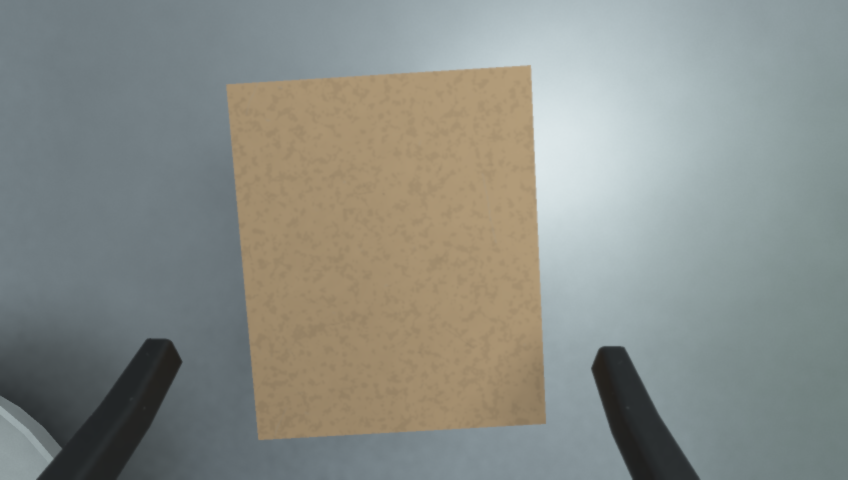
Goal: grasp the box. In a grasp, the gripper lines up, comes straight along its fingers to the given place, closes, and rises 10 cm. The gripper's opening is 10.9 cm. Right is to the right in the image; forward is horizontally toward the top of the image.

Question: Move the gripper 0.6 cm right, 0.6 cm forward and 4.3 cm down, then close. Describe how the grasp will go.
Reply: It's held firmly, and lifts cleanly.

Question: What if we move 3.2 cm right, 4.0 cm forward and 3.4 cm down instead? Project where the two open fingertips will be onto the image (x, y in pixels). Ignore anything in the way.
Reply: (325, 200) and (660, 206)

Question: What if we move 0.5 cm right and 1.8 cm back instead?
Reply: (197, 418) and (609, 425)

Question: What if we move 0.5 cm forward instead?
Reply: (176, 332) and (594, 339)

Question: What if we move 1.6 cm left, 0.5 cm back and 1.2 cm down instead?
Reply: (146, 354) and (524, 360)
